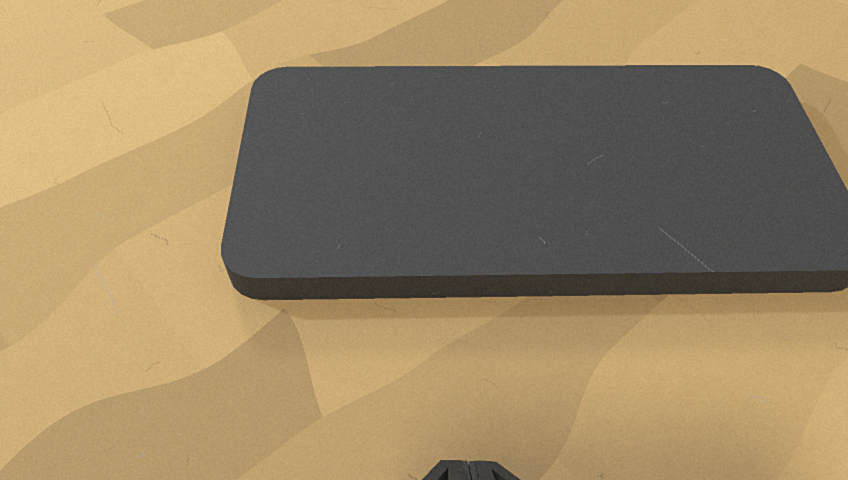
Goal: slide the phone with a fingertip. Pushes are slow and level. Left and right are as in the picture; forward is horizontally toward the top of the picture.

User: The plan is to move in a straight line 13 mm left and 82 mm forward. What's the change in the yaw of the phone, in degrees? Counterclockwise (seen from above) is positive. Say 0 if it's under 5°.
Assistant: -23
